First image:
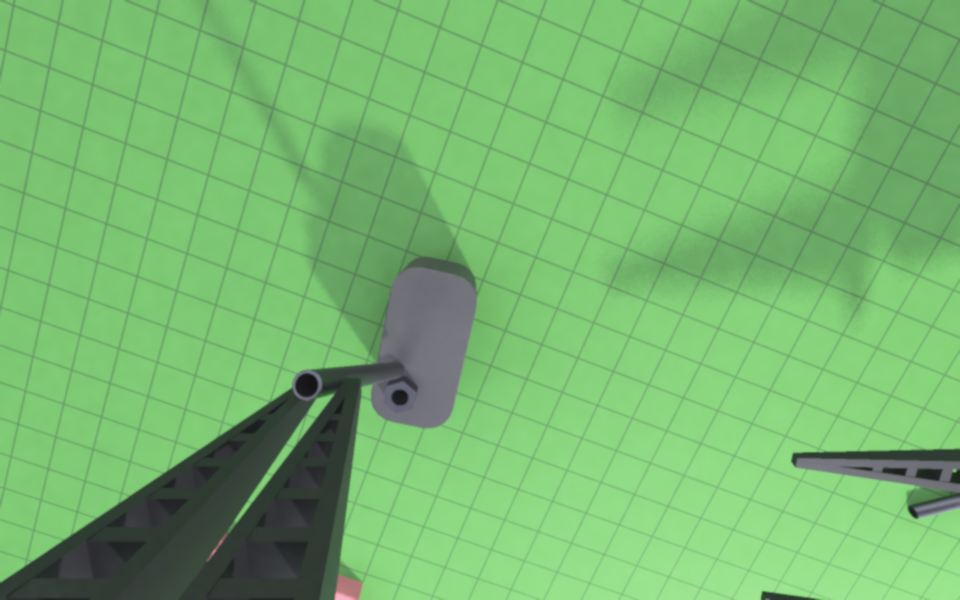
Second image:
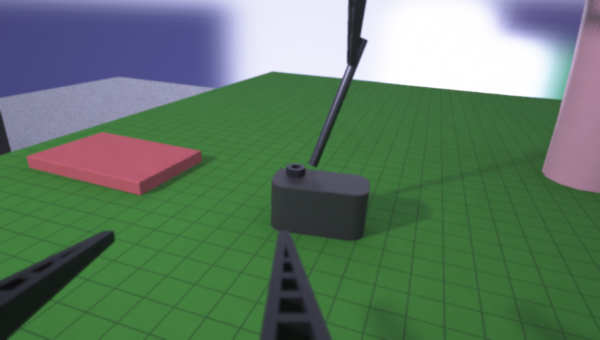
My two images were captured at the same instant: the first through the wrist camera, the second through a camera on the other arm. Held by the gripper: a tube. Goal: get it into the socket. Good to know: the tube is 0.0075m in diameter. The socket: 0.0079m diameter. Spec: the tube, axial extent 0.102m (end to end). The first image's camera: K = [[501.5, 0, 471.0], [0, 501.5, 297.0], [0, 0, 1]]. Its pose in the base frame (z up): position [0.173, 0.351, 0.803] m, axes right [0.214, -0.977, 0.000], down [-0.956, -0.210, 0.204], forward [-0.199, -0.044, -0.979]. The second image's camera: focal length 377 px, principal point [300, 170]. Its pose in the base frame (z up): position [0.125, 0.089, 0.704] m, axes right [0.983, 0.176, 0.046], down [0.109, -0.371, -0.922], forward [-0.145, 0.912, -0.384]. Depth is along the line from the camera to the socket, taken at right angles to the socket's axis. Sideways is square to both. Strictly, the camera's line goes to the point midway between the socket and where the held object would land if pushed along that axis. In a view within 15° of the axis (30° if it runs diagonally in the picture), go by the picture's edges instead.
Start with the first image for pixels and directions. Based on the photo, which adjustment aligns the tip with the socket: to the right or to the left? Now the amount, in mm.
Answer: Right, 6.0 mm
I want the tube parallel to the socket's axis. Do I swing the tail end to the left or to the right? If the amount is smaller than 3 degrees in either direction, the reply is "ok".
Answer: Right
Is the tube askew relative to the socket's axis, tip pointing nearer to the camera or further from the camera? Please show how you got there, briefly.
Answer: Tip at [396, 369]
50 mm back along its center line: [365, 375]
If it were straight, that would be at [374, 419]
The difference has a component of 35.5 px nearer to the camera
At about 2.7 px/mm, that's 35.5 / 2.7 = 13.1 mm
Its tail end leans asin(13.1 / 50) = 15° that way, so its tip points further from the camera
So: Further
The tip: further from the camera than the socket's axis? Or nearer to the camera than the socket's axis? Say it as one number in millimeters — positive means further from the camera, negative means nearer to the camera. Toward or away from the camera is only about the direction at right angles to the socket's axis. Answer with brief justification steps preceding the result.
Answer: The first image: tip at [396, 369], socket at [399, 397]
The second image: tip at [312, 165], socket at [295, 166]
Let g be the gap along the axis, d the offset away from the first image's camera, and s the offset to the right in the first image
s ≈ -6.0 mm
In the first image it looks -10.8 mm out along the axis: 0.41 g + 0.91 d + 0.03 s = -10.8
In the second image it looks 1.9 mm out along the axis: 0.93 g + 0.12 d - 0.36 s = 1.9
Solving: g = 1.3 mm, d = -12.3 mm
So: -12.3
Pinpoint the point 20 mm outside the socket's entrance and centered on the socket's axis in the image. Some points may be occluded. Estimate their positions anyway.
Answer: [393, 416]
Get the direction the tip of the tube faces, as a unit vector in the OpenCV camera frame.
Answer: [0.06, 0.11, 0.99]
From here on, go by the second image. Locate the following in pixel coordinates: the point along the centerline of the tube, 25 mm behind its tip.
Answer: [324, 136]
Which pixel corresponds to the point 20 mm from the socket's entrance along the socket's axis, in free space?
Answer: [296, 142]
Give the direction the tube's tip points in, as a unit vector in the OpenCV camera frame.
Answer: [-0.35, 0.89, 0.29]
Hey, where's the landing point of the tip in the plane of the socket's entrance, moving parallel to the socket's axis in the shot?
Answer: [312, 166]
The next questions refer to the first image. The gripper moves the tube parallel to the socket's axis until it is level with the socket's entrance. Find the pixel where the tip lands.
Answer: [396, 368]
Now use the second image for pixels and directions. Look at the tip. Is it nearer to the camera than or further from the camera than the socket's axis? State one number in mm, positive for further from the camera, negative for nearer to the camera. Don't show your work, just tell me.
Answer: 2.0
